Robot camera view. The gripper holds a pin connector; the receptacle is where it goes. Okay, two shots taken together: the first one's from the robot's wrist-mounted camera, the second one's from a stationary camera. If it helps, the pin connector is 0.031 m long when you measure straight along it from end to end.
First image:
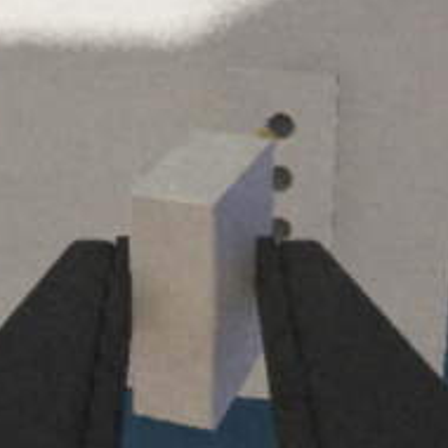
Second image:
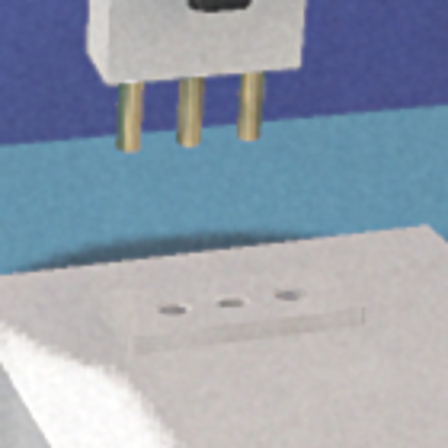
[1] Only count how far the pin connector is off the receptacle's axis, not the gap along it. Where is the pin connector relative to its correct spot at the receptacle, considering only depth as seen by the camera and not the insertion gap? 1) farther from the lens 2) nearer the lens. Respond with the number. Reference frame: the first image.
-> 2
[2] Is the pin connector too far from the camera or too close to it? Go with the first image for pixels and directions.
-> Too close to the camera, by 5.4 mm.
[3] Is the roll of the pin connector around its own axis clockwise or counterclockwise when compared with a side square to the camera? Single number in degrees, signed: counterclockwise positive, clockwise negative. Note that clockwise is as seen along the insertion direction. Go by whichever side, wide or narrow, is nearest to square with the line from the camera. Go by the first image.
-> 35
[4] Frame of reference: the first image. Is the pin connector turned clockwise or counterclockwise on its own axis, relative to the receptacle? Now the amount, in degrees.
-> 0 deg
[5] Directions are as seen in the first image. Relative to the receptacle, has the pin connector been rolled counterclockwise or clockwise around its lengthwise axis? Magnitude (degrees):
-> 0 deg
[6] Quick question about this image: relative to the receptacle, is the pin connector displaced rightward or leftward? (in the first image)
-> It's displaced leftward.
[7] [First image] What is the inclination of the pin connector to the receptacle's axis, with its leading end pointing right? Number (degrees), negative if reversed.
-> 11
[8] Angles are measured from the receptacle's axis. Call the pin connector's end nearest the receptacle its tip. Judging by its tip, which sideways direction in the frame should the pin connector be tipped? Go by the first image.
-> Left
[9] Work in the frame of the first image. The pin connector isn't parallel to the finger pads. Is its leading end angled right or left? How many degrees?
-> right, 21 deg
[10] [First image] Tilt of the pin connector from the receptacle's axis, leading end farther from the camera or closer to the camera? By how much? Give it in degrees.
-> closer, 3 deg
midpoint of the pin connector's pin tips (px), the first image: (263, 201)
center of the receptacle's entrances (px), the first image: (279, 180)
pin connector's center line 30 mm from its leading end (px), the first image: (176, 308)
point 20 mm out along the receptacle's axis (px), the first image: (266, 234)
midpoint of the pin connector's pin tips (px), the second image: (188, 140)
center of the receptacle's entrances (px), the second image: (231, 300)
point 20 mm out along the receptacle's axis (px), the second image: (229, 155)
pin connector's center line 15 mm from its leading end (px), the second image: (195, 34)
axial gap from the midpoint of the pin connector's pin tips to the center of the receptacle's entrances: 22.6 mm
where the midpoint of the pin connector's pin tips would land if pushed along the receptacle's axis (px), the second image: (191, 306)
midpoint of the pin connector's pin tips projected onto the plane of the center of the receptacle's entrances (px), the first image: (278, 143)
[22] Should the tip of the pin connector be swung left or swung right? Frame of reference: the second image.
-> It should be swung right.
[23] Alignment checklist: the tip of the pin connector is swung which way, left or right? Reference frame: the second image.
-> left
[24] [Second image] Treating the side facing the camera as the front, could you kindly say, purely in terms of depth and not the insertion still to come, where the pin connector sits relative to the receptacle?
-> In front of it
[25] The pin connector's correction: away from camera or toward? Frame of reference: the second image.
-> Away from the camera.
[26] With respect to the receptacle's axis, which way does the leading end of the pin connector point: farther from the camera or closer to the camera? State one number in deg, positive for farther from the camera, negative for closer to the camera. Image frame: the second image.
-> 11
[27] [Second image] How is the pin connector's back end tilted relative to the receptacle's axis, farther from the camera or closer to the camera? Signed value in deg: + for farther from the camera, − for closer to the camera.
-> -11
